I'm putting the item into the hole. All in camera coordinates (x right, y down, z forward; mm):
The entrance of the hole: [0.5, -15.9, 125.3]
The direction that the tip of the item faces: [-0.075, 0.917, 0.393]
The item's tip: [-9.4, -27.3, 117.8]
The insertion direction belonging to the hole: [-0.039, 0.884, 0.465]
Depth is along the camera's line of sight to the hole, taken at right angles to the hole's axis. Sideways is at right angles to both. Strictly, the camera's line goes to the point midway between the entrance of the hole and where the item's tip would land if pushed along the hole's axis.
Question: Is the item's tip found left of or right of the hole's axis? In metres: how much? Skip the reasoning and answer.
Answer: left, 0.0105 m

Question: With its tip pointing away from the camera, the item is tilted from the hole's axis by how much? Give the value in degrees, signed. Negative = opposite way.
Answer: -4

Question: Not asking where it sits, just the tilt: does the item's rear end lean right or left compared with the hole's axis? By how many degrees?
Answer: right, 2°

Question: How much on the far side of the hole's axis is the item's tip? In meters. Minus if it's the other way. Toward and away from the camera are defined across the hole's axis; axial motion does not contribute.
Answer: -0.0011
